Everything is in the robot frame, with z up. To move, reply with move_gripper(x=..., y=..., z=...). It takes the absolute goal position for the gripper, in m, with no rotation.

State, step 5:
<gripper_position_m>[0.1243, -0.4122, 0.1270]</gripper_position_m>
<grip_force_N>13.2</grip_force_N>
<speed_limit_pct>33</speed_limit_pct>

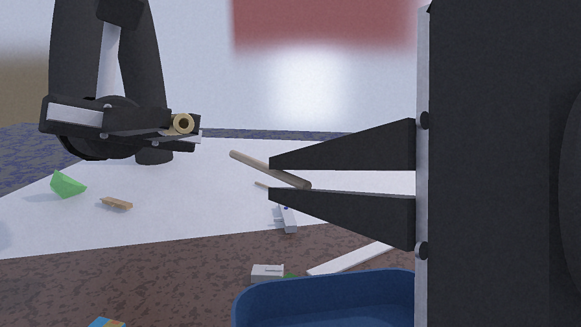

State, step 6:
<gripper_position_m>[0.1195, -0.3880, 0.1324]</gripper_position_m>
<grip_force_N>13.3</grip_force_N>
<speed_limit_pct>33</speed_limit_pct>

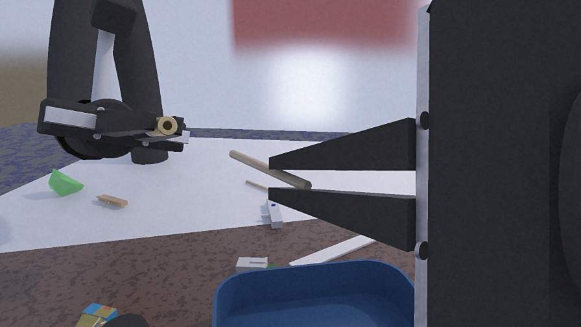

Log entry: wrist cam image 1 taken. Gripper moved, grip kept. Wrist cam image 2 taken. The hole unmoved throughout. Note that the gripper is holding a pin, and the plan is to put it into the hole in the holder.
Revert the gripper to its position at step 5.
move_gripper(x=0.1243, y=-0.4122, z=0.1270)
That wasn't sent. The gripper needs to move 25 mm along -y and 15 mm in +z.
move_gripper(x=0.1195, y=-0.4130, z=0.1474)
